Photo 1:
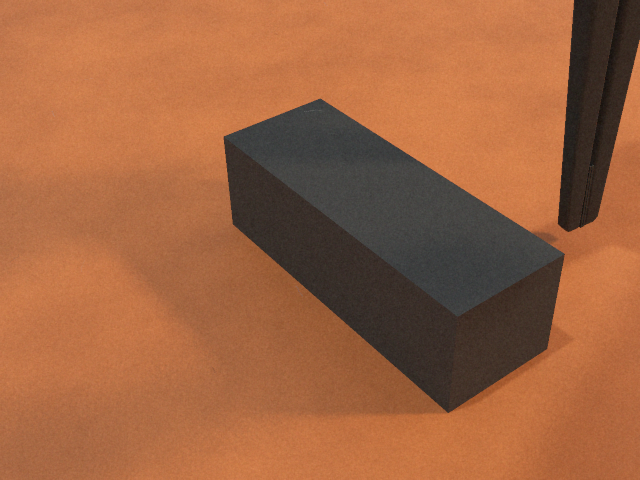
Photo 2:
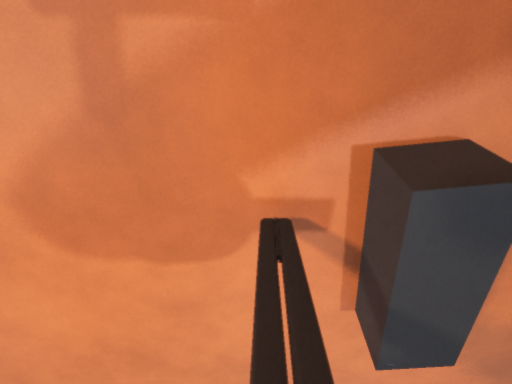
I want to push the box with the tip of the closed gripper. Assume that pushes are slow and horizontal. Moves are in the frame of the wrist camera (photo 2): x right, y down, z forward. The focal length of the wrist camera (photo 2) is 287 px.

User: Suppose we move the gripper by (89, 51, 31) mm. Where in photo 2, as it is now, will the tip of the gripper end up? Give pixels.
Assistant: (430, 306)

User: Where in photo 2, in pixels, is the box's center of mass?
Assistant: (417, 266)

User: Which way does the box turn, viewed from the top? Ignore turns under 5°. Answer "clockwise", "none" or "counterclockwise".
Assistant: counterclockwise

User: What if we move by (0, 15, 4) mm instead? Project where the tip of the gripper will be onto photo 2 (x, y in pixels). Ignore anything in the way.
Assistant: (275, 253)

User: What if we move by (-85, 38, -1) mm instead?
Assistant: (85, 304)

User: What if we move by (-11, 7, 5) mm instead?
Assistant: (251, 233)

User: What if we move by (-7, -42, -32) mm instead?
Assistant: (261, 107)
